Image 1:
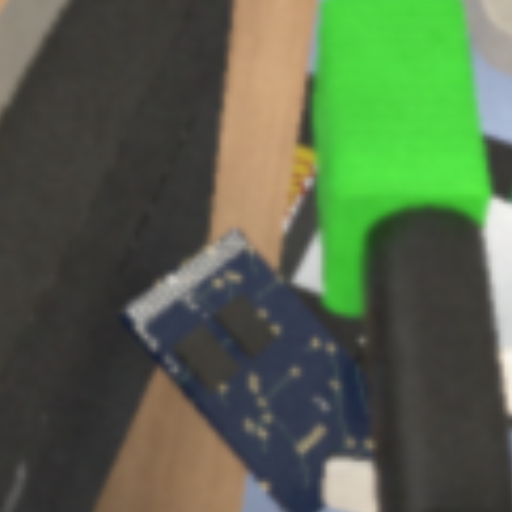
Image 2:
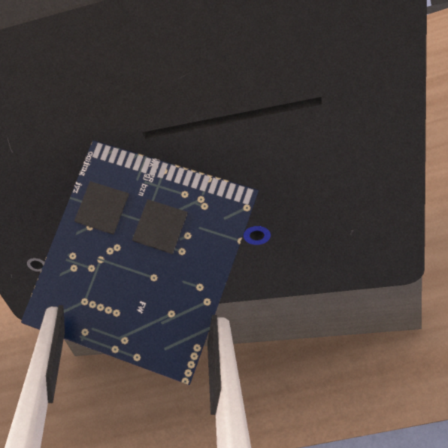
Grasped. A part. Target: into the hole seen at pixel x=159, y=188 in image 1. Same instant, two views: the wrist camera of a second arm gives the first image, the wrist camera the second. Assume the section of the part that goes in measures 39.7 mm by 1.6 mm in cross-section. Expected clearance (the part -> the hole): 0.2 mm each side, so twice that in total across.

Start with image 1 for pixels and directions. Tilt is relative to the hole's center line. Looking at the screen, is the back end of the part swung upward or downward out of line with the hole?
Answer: downward
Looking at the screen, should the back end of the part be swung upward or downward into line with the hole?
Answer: upward
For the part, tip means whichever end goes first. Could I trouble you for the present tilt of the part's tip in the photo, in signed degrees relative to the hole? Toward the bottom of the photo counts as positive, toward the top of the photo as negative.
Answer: -32°
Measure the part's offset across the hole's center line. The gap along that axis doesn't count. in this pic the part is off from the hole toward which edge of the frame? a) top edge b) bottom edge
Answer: b
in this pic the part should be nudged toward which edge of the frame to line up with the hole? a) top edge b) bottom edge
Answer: a
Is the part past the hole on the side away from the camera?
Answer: No
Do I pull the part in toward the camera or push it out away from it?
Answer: Push it out away from the camera, 5.1 mm.
